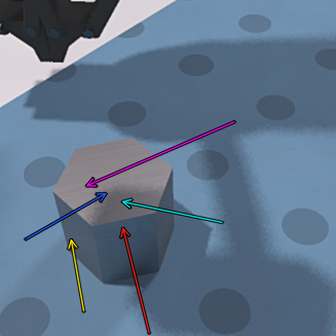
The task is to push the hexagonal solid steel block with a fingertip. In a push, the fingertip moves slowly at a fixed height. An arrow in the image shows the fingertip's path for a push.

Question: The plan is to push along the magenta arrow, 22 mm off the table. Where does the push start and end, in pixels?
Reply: From [234, 121] to [87, 185]

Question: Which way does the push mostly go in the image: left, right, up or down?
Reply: left

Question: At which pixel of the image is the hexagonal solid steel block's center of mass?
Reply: [118, 210]

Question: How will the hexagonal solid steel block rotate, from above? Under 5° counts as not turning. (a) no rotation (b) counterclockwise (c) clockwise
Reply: b
